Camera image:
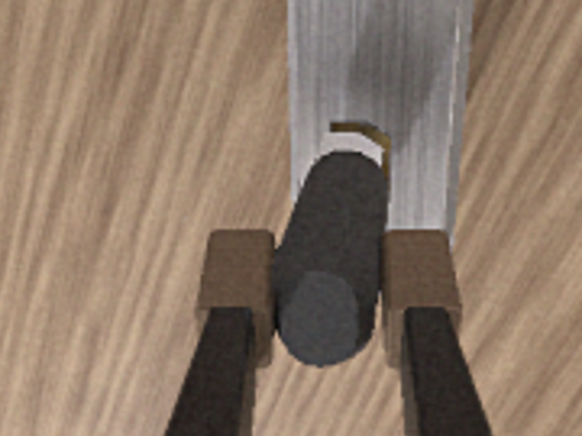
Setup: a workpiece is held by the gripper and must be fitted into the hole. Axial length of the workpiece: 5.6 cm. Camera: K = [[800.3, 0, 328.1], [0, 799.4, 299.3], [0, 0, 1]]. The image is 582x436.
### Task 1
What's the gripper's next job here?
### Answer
Shift the workpiece 1 mm to the right. Then push it straight in.
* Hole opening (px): (360, 169)
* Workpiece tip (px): (353, 178)
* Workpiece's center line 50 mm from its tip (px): (323, 300)
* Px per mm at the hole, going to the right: 4.8
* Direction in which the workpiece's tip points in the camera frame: [0.11, -0.49, 0.86]
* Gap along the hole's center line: 5 mm
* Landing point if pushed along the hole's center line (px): (354, 169)
